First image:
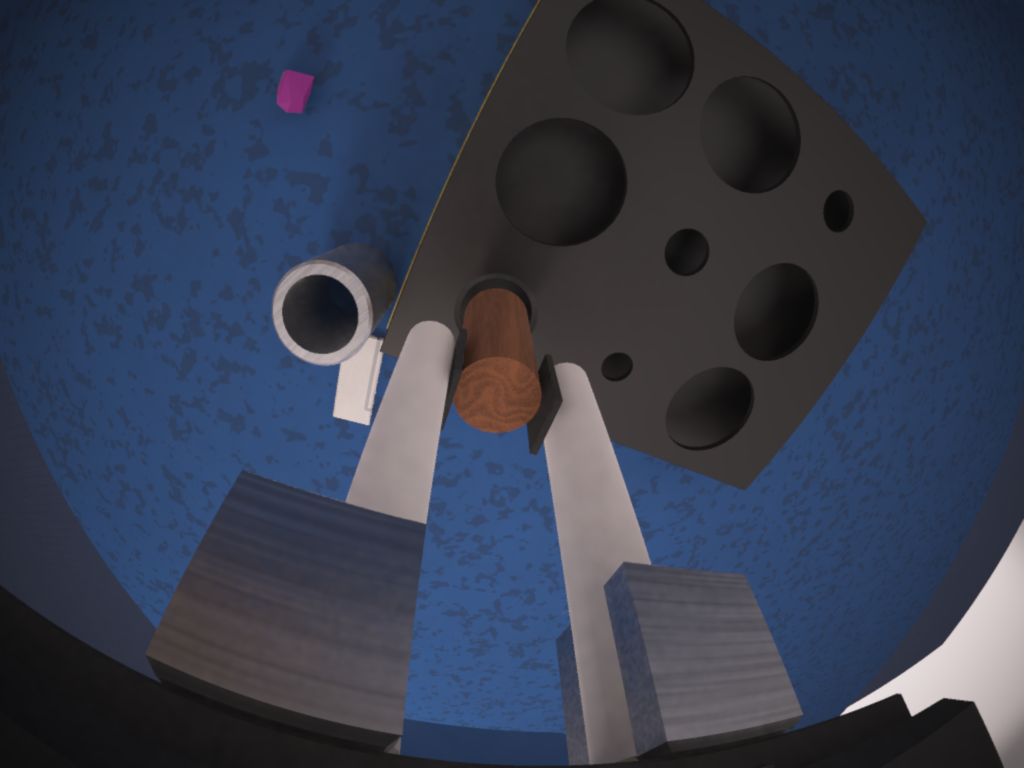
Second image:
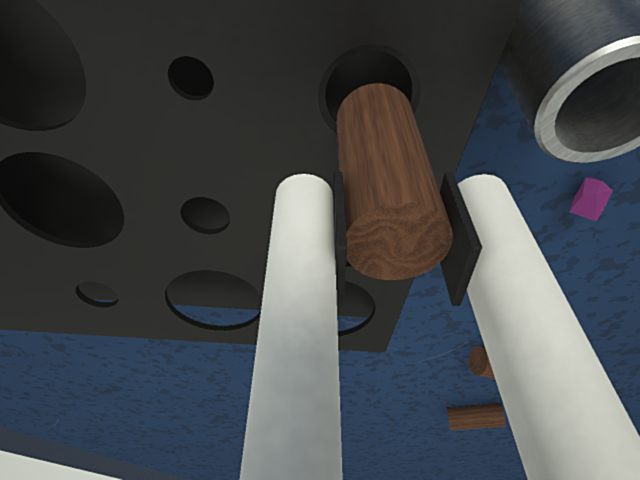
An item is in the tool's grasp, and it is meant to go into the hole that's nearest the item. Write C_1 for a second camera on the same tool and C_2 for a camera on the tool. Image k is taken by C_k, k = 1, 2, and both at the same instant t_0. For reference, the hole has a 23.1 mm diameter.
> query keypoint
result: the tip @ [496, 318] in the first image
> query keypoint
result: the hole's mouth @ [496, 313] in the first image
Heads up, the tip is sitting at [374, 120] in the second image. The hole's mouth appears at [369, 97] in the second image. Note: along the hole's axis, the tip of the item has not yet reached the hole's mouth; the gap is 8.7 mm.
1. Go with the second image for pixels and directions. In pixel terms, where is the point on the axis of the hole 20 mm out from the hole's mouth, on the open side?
[376, 136]

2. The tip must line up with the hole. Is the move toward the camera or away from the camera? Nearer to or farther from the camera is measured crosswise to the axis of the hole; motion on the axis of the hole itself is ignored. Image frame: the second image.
toward

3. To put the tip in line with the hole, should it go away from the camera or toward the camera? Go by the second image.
toward

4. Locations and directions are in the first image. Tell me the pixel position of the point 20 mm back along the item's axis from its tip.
[496, 346]

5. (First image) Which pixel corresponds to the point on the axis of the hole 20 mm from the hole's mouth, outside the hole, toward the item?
[496, 339]

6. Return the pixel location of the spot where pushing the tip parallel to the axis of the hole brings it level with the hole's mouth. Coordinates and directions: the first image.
[495, 308]

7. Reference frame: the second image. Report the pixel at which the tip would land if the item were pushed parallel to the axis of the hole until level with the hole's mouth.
[371, 104]

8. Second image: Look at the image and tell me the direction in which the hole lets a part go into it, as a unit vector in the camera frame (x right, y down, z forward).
[0.00, -0.69, 0.73]

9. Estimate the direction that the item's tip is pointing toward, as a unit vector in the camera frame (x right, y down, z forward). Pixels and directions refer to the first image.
[-0.04, -0.50, 0.87]
